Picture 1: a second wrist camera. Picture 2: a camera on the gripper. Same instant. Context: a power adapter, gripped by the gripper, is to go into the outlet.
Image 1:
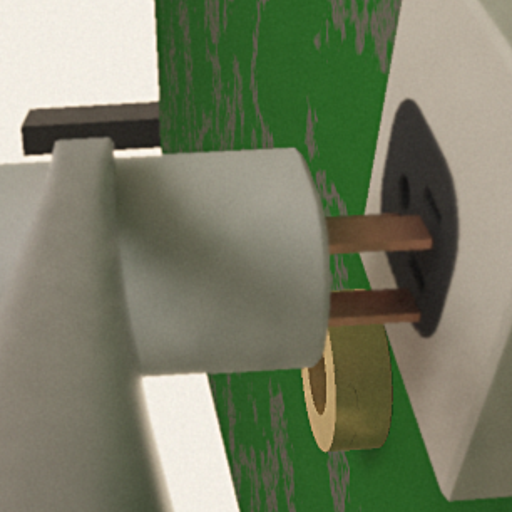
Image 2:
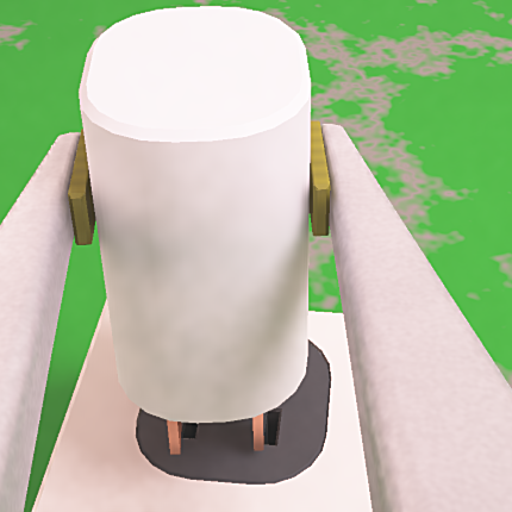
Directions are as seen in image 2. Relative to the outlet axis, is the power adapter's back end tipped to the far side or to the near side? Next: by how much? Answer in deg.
1 degree to the far side

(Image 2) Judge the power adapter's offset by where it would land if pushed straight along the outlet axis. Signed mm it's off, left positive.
3 mm

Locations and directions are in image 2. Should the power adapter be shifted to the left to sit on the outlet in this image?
No

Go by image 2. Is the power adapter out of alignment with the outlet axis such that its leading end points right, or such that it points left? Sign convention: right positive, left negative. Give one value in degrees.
0

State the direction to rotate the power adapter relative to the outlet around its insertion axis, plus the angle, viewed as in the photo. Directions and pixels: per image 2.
clockwise, 9°

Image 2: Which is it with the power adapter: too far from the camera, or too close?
Too close to the camera, 4 mm.

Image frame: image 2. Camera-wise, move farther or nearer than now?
Farther

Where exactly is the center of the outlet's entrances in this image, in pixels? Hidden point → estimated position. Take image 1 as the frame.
x=414, y=217

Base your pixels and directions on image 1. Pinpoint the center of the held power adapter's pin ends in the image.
x=411, y=249

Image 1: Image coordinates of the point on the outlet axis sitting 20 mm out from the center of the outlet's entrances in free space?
x=282, y=226

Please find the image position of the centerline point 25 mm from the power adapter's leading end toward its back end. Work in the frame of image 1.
x=243, y=258

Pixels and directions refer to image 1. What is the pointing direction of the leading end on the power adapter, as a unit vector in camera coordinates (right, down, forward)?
[1.00, -0.06, 0.02]

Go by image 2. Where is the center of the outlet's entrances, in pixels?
x=236, y=398

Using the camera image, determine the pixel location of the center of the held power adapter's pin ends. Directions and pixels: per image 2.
x=217, y=412

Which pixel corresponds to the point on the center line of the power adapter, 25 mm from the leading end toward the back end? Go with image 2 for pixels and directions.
x=209, y=294

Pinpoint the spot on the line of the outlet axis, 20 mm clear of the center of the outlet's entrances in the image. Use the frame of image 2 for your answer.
x=232, y=309

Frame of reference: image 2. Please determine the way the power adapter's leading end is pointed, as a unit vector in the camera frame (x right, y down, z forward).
[0.01, 0.82, 0.57]

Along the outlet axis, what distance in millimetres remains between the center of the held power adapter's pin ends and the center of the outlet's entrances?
1 mm

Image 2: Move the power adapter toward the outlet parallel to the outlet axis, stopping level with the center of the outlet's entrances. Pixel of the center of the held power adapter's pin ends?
x=217, y=417

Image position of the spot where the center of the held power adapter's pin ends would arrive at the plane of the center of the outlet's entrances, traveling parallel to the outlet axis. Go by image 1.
x=419, y=248

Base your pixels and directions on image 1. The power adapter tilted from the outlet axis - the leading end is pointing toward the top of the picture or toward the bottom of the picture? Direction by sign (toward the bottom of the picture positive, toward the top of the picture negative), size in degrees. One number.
1
